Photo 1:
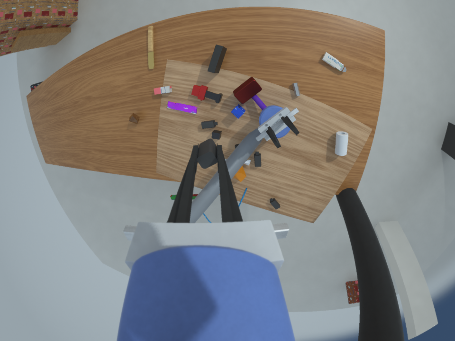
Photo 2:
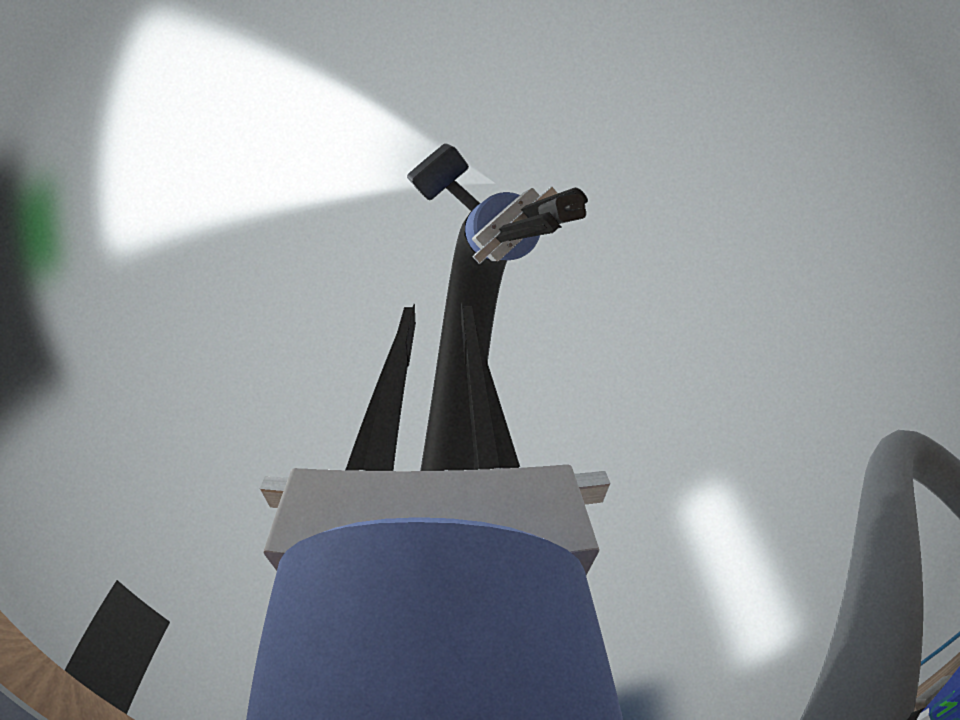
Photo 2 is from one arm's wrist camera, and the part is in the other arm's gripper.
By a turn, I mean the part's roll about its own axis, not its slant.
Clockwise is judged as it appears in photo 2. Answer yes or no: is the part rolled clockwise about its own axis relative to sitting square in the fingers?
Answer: yes
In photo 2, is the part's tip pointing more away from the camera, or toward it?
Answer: toward
